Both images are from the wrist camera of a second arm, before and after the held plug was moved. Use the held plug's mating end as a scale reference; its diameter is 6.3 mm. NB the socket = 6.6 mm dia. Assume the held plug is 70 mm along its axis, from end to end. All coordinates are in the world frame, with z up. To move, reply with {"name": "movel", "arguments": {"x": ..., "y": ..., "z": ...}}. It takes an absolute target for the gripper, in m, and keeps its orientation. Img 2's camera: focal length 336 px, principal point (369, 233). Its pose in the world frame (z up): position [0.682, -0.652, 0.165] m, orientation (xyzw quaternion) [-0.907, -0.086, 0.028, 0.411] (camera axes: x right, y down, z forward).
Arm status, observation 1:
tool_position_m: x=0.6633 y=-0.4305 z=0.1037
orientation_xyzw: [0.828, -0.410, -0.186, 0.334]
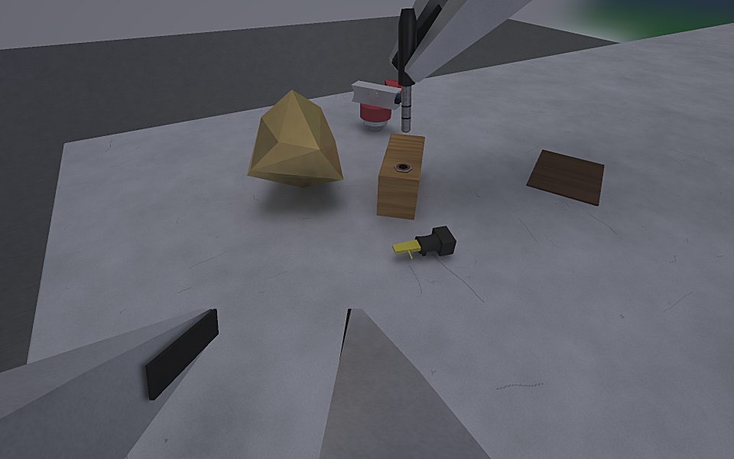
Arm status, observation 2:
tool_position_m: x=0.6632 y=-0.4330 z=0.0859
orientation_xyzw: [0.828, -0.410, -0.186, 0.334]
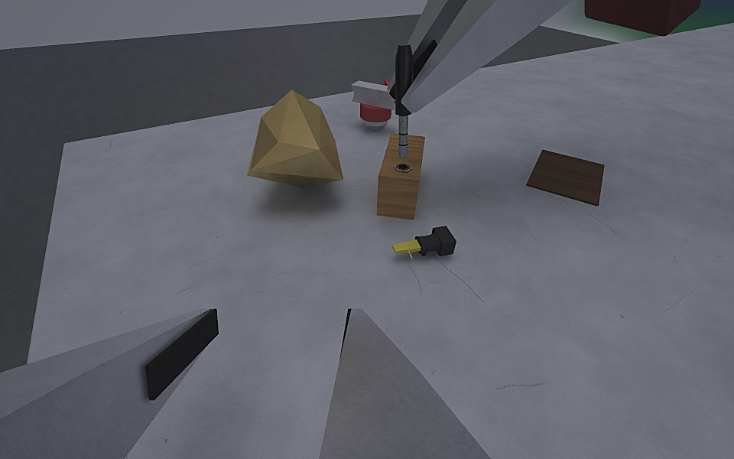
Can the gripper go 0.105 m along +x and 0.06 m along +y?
{"name": "movel", "arguments": {"x": 0.7682, "y": -0.3730, "z": 0.0859}}
